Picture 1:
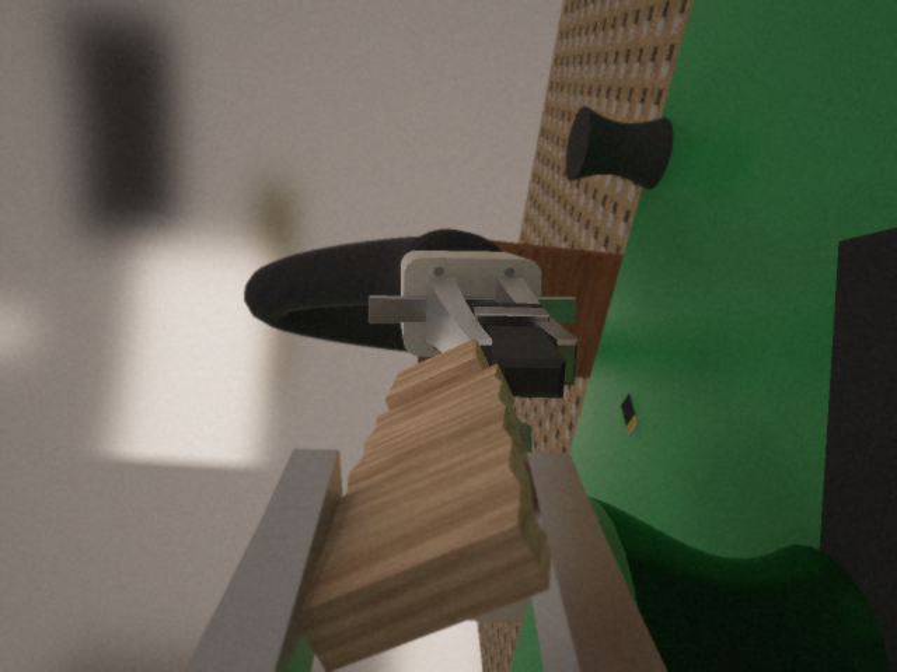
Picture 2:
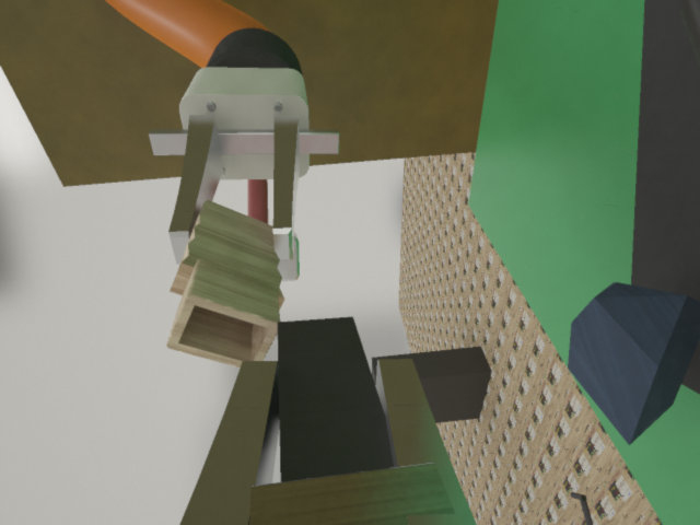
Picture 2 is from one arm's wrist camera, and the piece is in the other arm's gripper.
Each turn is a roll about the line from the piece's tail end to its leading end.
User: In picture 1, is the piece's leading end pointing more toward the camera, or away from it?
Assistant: Away
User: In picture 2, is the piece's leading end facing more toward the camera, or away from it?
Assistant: Toward
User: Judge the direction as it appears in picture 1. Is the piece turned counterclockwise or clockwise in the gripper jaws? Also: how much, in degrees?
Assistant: Counterclockwise, 27°
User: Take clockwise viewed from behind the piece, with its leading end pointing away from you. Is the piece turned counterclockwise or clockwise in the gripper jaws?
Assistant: Counterclockwise
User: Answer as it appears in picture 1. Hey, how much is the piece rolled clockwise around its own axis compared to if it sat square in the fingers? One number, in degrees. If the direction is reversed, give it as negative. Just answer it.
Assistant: -27
